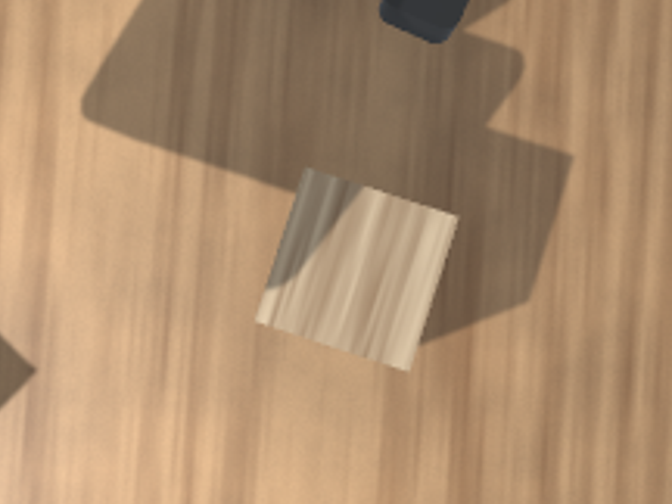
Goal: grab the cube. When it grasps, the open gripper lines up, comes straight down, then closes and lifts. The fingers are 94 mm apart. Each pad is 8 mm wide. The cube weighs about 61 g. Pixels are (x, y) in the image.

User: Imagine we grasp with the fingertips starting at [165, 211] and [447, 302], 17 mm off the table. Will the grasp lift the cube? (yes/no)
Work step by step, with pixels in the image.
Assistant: Way in: clear.
The fingers overlap it by 30 mm from their tips.
Width at the pads: 46 mm
Once gripped, the pads press on it head-on.
Weight: about 61 g
Center of mass: [352, 268], 1 mm horizontally from the middle of where it's gripped
The pads can hold that.
Answer: yes
